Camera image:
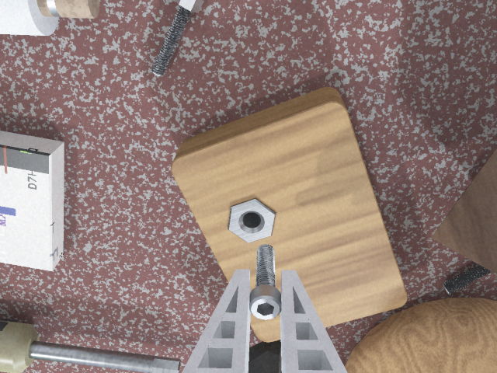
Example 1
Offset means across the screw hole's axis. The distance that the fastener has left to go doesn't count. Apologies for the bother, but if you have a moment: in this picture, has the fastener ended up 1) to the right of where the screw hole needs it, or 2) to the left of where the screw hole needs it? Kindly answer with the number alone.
1
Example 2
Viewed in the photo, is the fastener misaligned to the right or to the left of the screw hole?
Right
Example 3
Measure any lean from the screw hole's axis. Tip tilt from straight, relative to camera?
4° toward the camera.
